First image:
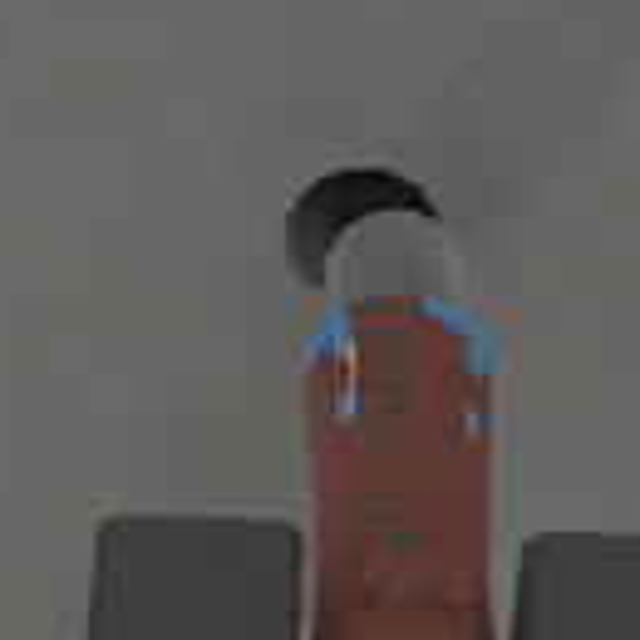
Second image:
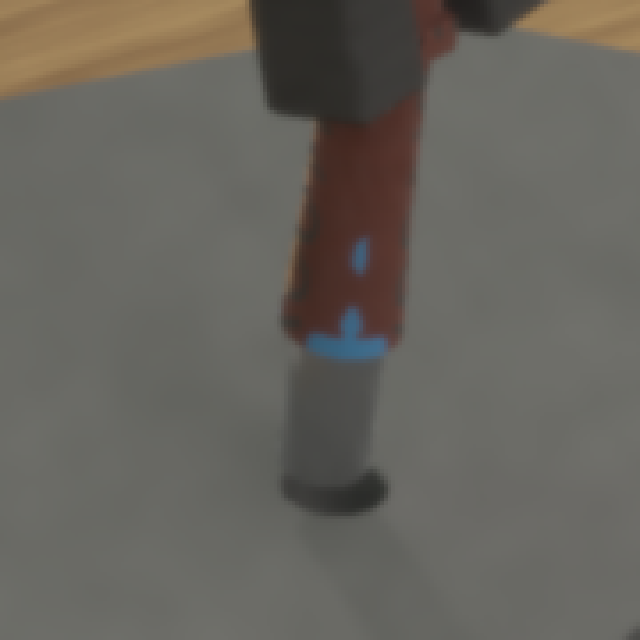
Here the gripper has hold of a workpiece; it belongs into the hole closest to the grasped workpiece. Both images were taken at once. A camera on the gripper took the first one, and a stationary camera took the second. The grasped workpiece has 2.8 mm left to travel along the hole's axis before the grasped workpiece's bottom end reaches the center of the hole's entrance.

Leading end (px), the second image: (322, 461)
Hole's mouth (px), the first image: (363, 239)
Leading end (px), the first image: (394, 271)
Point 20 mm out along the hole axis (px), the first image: (361, 464)
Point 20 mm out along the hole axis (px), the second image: (345, 245)
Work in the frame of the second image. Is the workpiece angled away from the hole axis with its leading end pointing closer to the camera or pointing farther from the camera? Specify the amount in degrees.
Farther, 3°
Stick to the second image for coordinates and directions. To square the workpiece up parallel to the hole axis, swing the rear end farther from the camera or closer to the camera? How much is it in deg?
Farther, 3°
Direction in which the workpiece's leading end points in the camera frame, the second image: [-0.23, 0.78, 0.58]
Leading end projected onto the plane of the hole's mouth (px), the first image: (394, 242)
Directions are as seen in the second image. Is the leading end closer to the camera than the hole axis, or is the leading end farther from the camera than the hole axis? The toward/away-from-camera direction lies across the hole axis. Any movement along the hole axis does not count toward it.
Closer
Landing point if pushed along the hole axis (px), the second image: (321, 494)
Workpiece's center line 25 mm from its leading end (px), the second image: (362, 168)
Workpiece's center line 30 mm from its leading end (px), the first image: (401, 583)
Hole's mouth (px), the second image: (334, 485)
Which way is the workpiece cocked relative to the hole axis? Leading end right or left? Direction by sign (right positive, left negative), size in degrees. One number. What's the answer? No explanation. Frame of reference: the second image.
-4
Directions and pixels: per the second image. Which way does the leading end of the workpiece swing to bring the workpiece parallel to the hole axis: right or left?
Right
